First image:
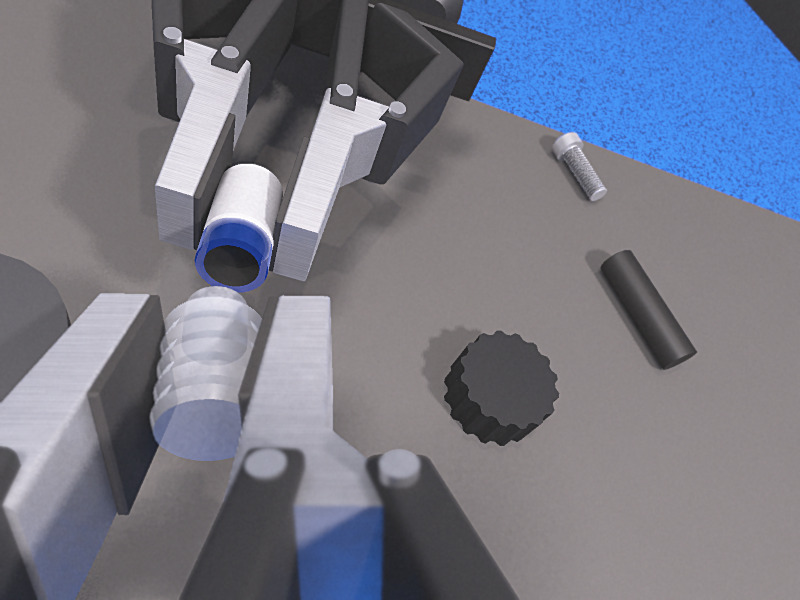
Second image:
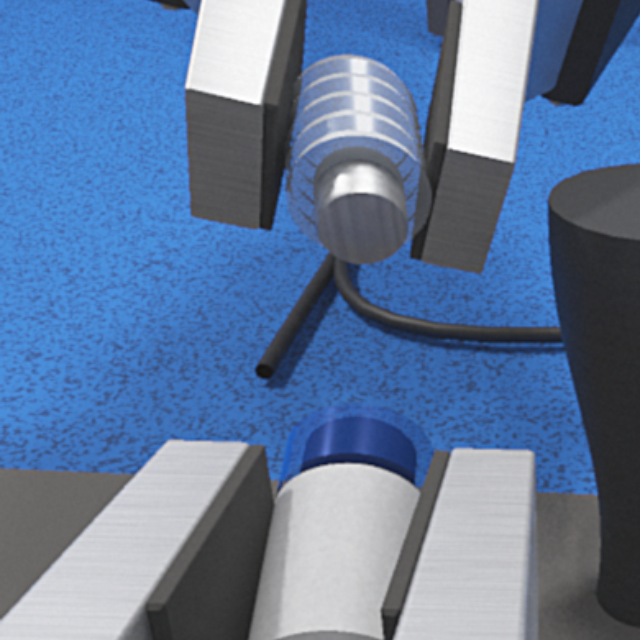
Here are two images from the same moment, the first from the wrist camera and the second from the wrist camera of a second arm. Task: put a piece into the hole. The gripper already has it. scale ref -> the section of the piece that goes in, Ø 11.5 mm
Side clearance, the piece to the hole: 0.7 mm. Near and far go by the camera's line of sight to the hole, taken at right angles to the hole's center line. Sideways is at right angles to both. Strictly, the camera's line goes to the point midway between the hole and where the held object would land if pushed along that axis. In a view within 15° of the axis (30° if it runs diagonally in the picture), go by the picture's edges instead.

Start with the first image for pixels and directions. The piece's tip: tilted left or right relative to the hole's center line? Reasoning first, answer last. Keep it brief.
Tip at [217, 307]
20 mm back along its center line: [211, 389]
If it were straight, that would be at [195, 389]
The difference has a component of 15.8 px right
At about 6.08 px/mm, that's 15.8 / 6.08 = 2.6 mm
Its rear end leans asin(2.6 / 20) = 7° that way, so its tip points left
So: left

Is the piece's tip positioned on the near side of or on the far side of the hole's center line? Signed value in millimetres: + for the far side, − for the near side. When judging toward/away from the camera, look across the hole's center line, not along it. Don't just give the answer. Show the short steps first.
The first image: tip at [217, 307], hole at [231, 266]
The second image: tip at [362, 229], hole at [361, 455]
Let g be the gap along the axis, d the offset away from the first image's camera, and s the offset to the right in the first image
s ≈ -0.7 mm
In the first image it looks 8.2 mm out along the axis: 0.68 g + 0.73 d = 8.2
In the second image it looks 28.4 mm out along the axis: 0.72 g - 0.66 d - 0.2 s = 28.4
Solving: g = 26.7 mm, d = -13.7 mm
So: -13.7

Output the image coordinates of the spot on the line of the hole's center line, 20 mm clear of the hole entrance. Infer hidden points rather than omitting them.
[215, 328]

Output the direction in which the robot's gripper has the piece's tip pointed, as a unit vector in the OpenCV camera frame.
[-0.15, -0.69, 0.71]

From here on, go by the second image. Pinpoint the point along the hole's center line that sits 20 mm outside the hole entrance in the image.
[374, 346]

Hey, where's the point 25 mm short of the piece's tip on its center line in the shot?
[353, 124]

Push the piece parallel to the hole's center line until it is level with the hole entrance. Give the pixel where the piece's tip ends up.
[341, 369]

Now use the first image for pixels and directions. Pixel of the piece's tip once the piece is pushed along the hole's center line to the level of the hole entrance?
[239, 222]

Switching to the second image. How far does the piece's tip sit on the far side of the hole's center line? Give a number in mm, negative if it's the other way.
-13.1

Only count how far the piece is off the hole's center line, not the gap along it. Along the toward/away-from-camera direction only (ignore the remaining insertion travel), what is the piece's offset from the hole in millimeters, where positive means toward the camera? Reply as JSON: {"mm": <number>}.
{"mm": 13.1}

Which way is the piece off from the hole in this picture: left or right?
left

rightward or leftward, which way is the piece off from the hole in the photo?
leftward

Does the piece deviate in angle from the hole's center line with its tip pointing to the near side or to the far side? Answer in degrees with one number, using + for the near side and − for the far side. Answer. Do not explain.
0
